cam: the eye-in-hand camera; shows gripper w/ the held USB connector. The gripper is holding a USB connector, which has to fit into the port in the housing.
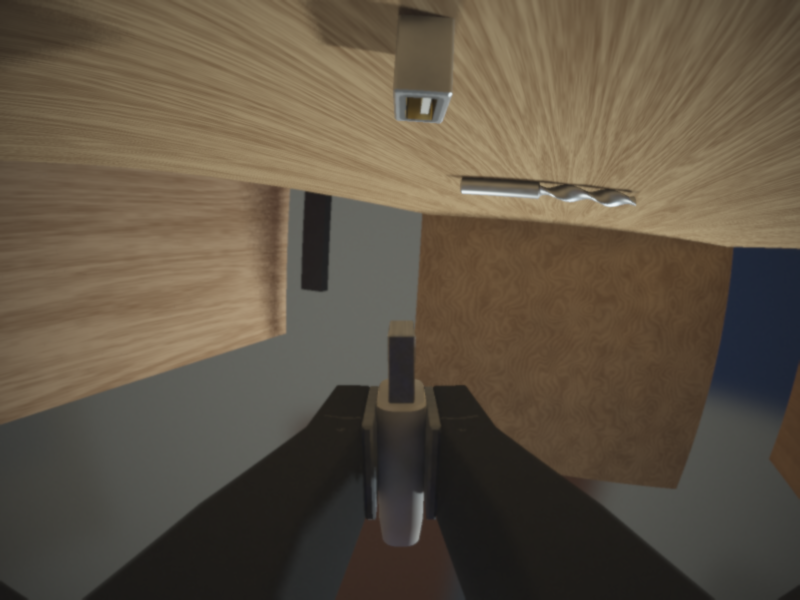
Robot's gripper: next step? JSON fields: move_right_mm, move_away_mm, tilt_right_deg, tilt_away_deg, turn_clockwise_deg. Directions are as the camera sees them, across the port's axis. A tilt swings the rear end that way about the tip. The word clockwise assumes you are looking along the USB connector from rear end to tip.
{"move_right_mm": 1.0, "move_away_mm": -1.1, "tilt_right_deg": -3, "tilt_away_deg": 1, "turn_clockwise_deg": 0}
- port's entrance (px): (420, 109)
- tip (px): (401, 327)
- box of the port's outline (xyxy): [405, 96, 437, 120]
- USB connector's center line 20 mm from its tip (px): (401, 429)
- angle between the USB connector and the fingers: 90 deg
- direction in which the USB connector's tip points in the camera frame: [0.00, -0.99, -0.15]
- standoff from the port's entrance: 37.9 mm
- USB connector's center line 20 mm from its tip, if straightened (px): (395, 428)
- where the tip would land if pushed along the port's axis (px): (414, 110)
